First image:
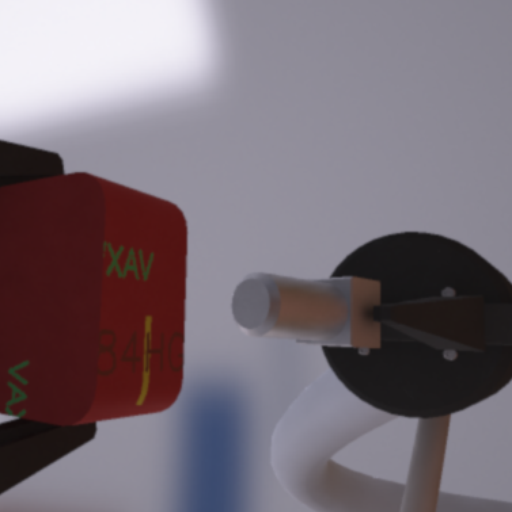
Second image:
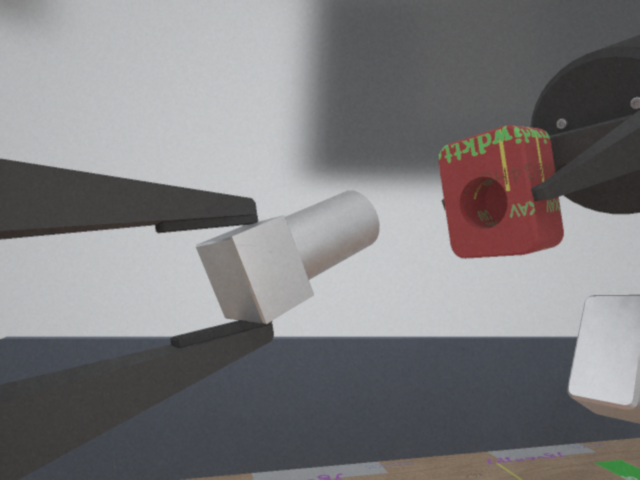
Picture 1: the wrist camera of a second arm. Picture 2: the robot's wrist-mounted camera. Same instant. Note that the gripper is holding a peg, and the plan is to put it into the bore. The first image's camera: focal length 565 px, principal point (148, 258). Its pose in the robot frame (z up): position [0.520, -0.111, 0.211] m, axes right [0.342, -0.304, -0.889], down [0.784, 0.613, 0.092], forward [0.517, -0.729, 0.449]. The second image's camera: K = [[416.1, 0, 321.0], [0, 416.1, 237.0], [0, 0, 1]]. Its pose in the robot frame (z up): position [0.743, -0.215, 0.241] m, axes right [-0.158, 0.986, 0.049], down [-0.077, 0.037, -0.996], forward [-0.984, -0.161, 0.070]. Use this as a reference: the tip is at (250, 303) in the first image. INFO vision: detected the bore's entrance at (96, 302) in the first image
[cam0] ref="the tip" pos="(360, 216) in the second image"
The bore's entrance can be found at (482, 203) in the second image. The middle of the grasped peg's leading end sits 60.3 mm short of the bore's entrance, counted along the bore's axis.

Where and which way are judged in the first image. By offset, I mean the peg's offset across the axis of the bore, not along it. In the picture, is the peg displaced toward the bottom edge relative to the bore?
No

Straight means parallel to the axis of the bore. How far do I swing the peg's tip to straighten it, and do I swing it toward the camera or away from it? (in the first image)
15°, toward the camera

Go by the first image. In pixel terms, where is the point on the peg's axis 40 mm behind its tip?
(338, 313)

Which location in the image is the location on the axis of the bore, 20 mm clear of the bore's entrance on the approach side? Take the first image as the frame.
(159, 308)

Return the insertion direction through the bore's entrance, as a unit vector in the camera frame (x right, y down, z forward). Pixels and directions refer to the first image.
[-0.61, -0.12, -0.78]

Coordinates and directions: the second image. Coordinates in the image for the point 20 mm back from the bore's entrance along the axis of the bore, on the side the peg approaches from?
(450, 206)

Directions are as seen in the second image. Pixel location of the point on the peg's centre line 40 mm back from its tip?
(252, 270)

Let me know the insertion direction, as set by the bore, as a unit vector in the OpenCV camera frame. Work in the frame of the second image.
[0.79, -0.10, 0.60]

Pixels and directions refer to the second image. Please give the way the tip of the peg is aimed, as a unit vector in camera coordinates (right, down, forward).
[0.72, -0.35, 0.60]

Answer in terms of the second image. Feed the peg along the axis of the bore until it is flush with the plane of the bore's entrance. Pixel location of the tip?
(474, 205)

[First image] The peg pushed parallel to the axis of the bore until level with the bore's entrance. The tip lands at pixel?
(98, 283)

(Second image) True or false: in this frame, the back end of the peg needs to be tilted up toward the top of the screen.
True
